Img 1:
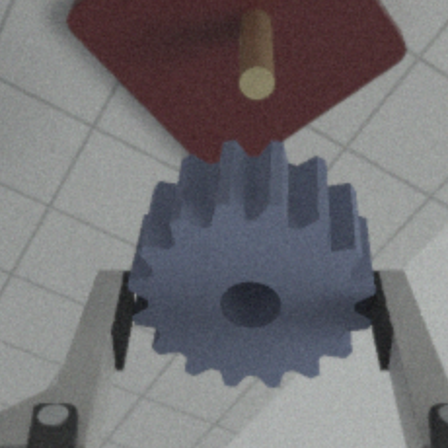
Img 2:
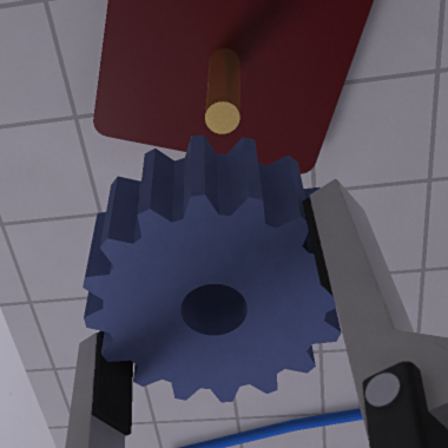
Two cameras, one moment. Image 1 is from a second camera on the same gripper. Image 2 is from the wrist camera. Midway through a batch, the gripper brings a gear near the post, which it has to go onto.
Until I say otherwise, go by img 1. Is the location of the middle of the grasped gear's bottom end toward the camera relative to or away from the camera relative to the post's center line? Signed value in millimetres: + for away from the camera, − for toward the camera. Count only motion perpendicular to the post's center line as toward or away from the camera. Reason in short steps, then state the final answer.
Img 1: leading end at (254, 238), post at (257, 83)
Img 2: leading end at (212, 243), post at (222, 118)
Let g be the gap along the axis, d the offset away from img 1's camera, and s the offset to the right in img 1
s ≈ -1.3 mm
In img 1 it looks 32.3 mm out along the axis: 0.46 g + 0.89 d + 0.01 s = 32.3
In img 2 it looks 25.1 mm out along the axis: 0.44 g - 0.67 d + 0.6 s = 25.1
Solving: g = 63.9 mm, d = 3.3 mm
=> 3.3

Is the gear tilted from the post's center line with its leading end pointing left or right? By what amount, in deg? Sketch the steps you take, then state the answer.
Leading end at (254, 238)
20 mm back along its center line: (251, 299)
If it were straight, that would be at (255, 300)
The difference has a component of 4.6 px left
At about 5.02 px/mm, that's 4.6 / 5.02 = 0.9 mm
Its back end leans asin(0.9 / 20) = 3° that way, so its leading end points right
=> 3 deg right

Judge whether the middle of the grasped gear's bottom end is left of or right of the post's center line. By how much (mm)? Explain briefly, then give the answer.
Leading end at (254, 238), post at (257, 83)
Gap along the axis ≈ 64.2 mm
Pushed straight on, it lands at (252, 94)
Its miss has a component of 4.7 px left
Scale that way ≈ 3.65 px/mm
Offset = 4.7 / 3.65 = 1.3 mm
=> 1.3 mm left

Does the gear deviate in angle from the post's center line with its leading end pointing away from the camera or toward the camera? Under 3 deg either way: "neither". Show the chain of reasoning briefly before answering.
If it were straight, the gear would be seen about 38° from end-on
It's seen about 37° from end-on
Its back end leans 38 - 37 = 1° toward the camera, so its leading end points away from the camera
=> neither

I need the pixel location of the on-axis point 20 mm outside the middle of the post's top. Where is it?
(257, 121)

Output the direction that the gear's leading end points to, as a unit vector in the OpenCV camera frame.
[0.05, -0.68, 0.73]

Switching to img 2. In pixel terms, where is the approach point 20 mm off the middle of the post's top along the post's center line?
(221, 153)

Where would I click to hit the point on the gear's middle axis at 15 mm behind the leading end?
(213, 288)

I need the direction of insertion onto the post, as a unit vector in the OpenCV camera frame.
[0.09, -0.65, 0.75]

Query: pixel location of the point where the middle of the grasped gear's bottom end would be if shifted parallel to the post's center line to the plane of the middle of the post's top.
(218, 107)
